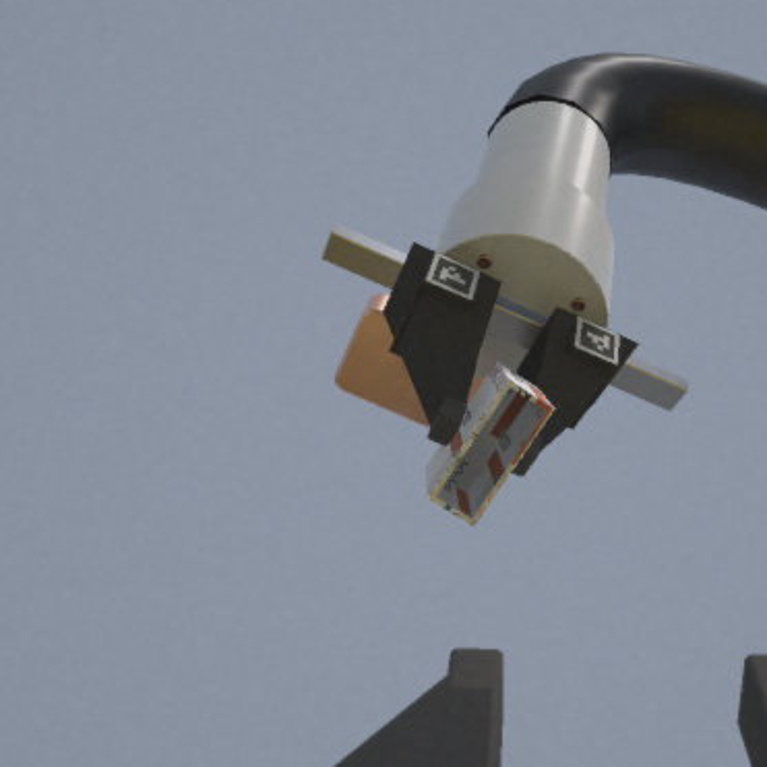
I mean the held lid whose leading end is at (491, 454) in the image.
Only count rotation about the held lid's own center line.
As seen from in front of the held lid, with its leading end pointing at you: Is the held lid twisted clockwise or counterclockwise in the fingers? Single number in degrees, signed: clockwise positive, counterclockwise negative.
10

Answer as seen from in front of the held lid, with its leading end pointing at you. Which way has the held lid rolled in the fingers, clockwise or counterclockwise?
clockwise
